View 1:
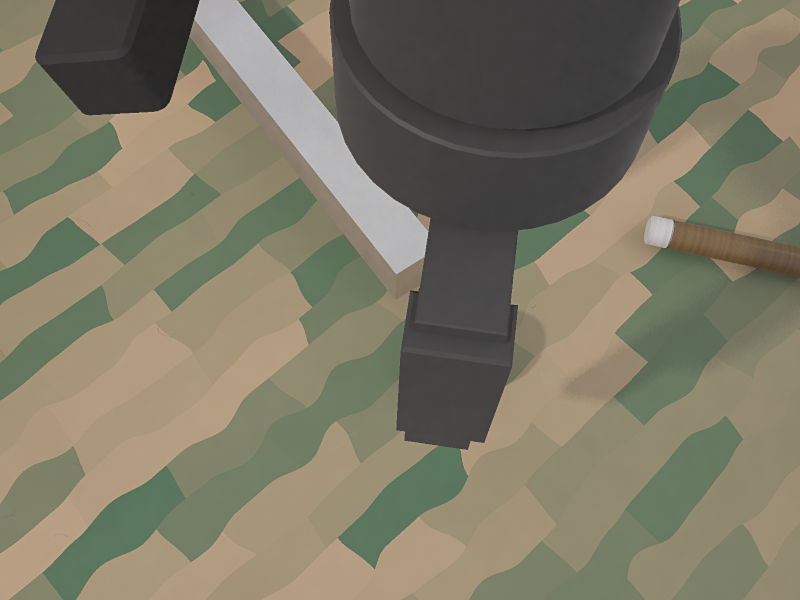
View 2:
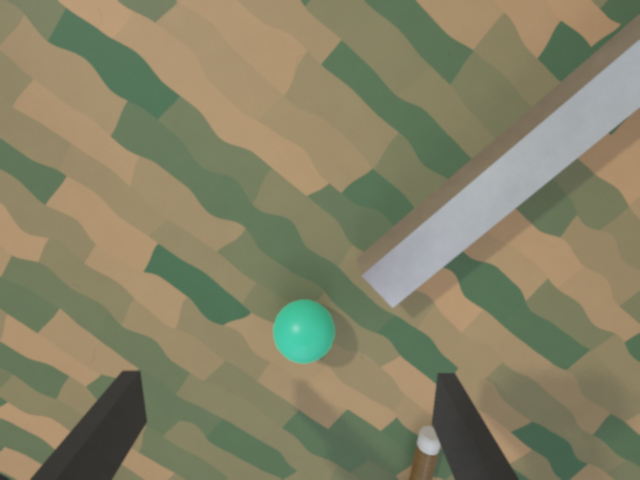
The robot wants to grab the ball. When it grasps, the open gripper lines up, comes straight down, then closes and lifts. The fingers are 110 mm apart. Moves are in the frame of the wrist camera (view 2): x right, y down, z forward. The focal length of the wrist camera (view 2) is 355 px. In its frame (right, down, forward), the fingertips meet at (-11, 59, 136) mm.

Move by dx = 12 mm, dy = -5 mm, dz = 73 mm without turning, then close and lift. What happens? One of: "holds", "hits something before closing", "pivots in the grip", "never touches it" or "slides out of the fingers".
holds

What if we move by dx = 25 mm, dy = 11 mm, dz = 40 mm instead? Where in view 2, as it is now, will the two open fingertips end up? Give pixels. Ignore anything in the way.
(237, 382) and (458, 383)

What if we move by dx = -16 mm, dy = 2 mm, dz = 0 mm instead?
(102, 400) and (390, 402)

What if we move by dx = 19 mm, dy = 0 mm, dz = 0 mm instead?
(195, 394) and (483, 396)

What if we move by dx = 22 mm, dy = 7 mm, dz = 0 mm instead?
(203, 414) and (490, 415)

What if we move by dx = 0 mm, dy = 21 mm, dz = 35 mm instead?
(181, 405) and (410, 407)

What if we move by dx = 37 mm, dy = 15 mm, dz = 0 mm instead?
(241, 434) and (528, 435)
